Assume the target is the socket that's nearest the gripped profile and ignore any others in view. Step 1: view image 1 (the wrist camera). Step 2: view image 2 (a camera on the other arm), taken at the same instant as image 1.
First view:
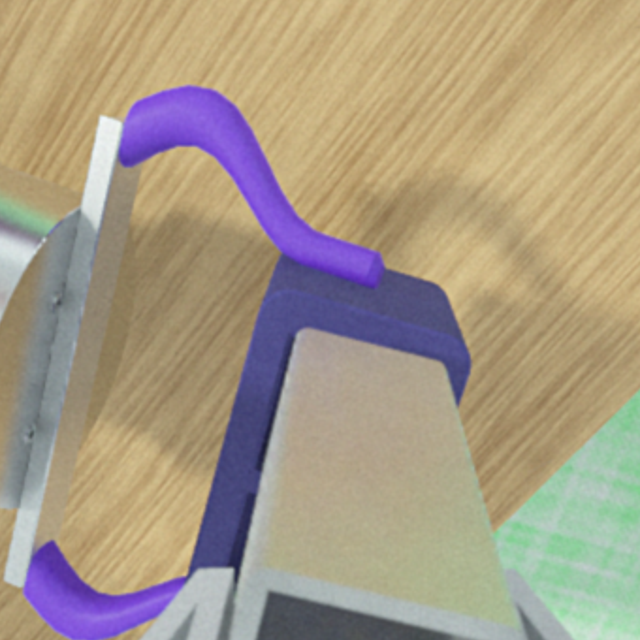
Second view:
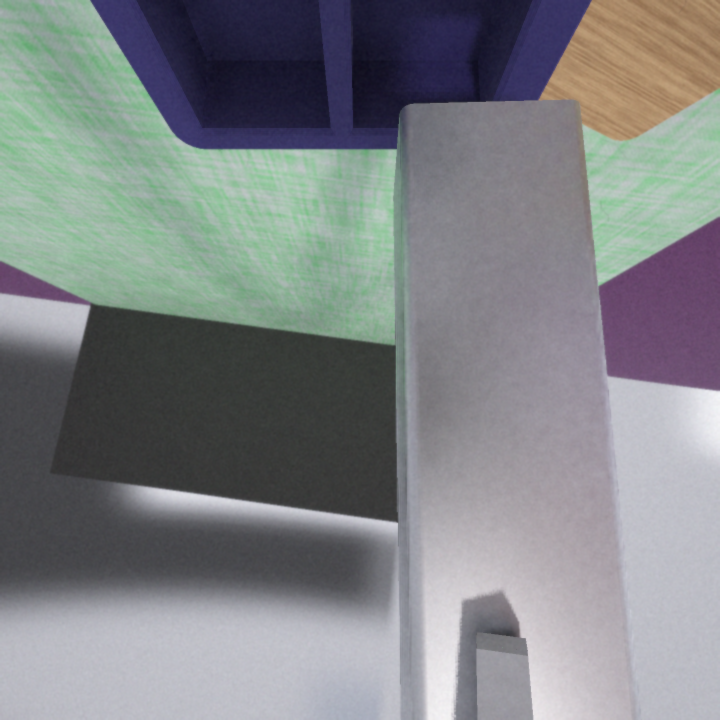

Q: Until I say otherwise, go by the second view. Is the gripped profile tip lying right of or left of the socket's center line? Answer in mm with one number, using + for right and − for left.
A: +8.0
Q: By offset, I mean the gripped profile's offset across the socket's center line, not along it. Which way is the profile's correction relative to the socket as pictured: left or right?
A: Left
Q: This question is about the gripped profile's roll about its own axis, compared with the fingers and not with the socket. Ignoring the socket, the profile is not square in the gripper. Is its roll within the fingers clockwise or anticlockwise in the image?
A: Clockwise
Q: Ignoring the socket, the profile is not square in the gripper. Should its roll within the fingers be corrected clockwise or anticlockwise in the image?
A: Anticlockwise
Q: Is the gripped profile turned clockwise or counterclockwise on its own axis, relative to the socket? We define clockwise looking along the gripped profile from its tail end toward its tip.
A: counterclockwise
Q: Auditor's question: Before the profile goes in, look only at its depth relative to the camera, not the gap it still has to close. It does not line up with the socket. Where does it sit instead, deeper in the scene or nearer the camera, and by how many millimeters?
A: Deeper in the scene, 2.1 mm
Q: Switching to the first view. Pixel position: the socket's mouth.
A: (342, 426)
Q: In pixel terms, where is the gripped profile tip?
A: (354, 416)
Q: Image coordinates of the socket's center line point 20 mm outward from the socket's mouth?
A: (341, 457)
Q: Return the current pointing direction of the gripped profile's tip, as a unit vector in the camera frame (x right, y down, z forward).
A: [0.03, -0.36, 0.93]
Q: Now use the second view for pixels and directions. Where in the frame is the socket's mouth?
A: (427, 79)
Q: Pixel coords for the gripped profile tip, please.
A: (471, 159)
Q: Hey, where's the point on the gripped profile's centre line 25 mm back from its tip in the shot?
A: (477, 279)
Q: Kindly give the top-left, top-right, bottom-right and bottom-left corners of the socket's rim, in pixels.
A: (350, 3), (533, 3), (481, 132), (353, 132)
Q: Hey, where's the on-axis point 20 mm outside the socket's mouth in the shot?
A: (430, 167)
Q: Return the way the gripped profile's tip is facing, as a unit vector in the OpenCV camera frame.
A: [0.00, -0.99, 0.17]
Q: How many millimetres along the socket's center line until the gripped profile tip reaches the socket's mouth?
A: 18.1 mm
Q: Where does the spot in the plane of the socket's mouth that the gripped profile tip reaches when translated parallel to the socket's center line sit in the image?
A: (467, 80)
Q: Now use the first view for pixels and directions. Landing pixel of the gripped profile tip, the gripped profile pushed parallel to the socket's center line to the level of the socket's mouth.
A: (354, 391)
